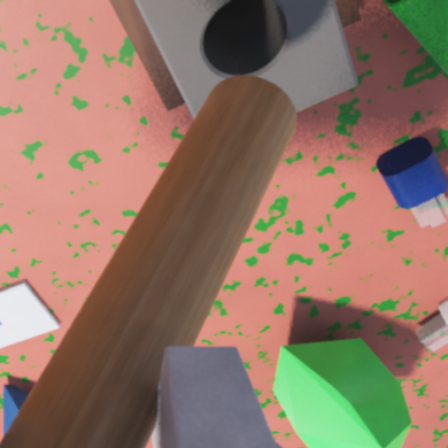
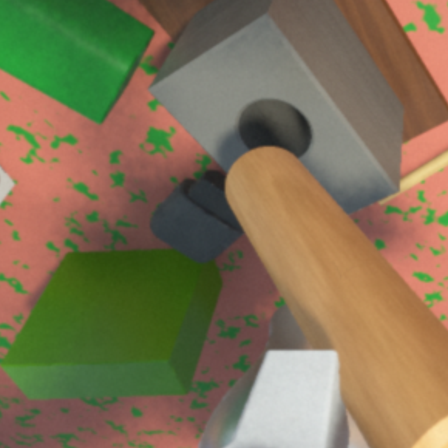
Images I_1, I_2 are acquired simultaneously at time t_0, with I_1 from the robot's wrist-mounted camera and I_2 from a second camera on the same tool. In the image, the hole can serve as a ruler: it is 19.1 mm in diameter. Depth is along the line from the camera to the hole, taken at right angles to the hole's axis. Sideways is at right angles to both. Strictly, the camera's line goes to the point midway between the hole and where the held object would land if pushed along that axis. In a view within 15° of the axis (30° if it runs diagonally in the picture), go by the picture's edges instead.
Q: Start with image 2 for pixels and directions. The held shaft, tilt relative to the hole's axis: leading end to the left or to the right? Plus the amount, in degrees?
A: 21° left
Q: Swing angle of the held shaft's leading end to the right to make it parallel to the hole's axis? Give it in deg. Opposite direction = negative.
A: +21
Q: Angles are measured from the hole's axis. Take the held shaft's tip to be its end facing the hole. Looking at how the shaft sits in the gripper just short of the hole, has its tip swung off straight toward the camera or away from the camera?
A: Its tip has swung 21° away from the camera.
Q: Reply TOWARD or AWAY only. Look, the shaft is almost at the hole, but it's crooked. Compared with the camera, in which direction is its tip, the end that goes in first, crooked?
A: AWAY
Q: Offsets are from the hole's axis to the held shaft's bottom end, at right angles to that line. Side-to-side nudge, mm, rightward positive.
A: -1.2 mm
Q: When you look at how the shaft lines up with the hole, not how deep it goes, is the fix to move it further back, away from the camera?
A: Yes
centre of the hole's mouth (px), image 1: [245, 38]
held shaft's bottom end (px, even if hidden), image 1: [253, 110]
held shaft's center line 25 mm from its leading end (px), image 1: [209, 192]
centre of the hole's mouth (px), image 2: [274, 134]
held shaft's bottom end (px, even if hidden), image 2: [265, 183]
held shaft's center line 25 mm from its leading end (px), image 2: [299, 231]
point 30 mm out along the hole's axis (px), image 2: [252, 205]
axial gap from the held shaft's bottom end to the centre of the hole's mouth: 25.7 mm
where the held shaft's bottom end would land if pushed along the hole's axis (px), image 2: [283, 123]
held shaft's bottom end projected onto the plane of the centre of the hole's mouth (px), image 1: [231, 51]
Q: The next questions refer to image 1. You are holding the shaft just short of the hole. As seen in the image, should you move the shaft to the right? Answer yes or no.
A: Yes
